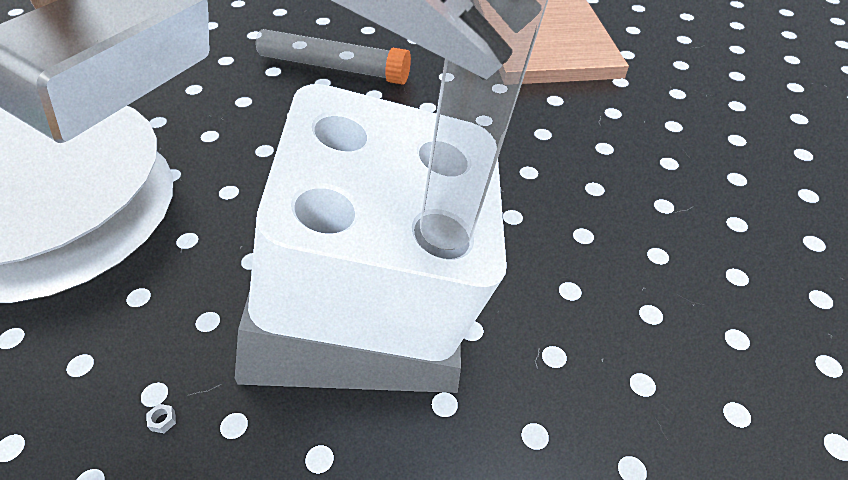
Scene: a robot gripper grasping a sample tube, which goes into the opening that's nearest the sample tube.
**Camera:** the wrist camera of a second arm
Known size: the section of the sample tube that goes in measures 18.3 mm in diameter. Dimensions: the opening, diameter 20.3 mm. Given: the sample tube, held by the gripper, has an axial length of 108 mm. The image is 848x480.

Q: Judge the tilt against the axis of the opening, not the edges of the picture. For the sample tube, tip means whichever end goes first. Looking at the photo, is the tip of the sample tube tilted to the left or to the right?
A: To the right.
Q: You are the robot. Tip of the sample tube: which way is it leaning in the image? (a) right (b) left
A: a
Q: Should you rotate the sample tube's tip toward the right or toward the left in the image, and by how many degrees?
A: Toward the left, 6°
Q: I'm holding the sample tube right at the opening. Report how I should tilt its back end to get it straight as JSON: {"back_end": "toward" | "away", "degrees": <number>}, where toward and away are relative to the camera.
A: {"back_end": "away", "degrees": 14}
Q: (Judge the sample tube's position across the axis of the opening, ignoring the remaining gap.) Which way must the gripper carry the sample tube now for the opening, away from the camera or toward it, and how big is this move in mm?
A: Away from the camera, 4 mm.
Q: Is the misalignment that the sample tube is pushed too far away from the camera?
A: No
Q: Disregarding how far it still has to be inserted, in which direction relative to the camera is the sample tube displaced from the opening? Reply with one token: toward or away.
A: toward
